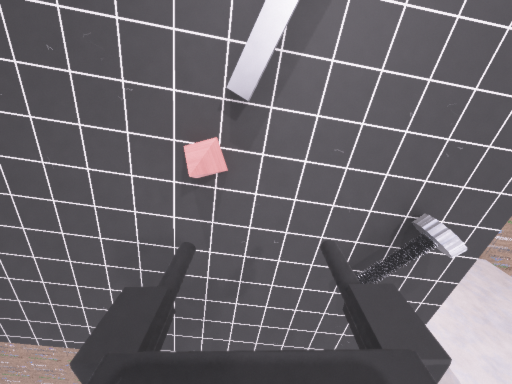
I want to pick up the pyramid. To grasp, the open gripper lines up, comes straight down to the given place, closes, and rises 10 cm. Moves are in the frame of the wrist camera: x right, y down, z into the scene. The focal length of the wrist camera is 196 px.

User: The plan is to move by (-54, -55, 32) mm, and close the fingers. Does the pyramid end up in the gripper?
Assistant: Yes.

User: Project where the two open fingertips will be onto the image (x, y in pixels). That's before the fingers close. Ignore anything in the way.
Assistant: (144, 172) and (244, 170)

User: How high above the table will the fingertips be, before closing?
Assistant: 43 mm
